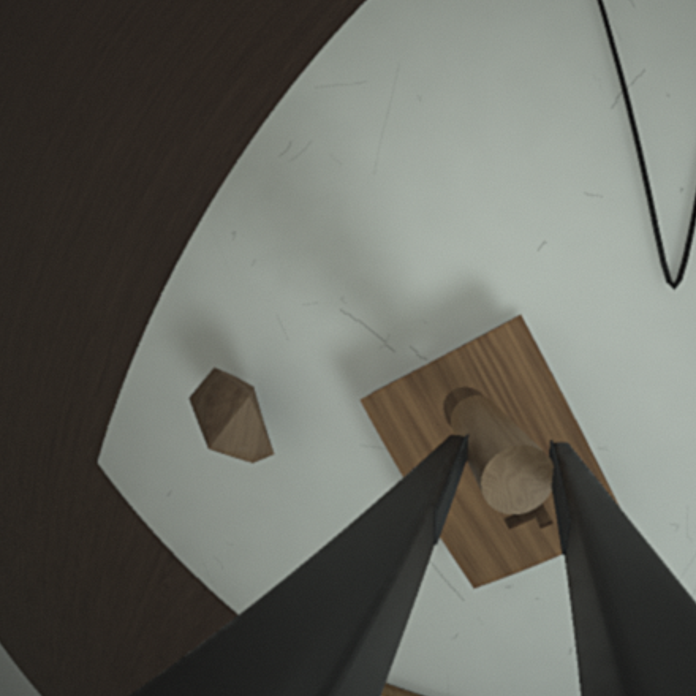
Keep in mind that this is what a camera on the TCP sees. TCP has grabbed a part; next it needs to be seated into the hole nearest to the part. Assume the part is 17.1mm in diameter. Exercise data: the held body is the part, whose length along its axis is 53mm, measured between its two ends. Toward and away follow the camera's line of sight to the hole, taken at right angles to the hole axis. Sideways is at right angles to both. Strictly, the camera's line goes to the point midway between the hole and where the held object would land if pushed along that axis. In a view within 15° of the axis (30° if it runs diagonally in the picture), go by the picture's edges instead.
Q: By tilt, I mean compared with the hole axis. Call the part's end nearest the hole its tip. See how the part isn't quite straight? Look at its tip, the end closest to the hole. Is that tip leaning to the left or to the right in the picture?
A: Left
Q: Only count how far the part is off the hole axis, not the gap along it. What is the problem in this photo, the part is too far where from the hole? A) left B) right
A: B
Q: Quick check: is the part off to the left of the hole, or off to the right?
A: It's off to the right.
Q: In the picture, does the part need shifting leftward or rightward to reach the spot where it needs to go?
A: It needs shifting leftward.
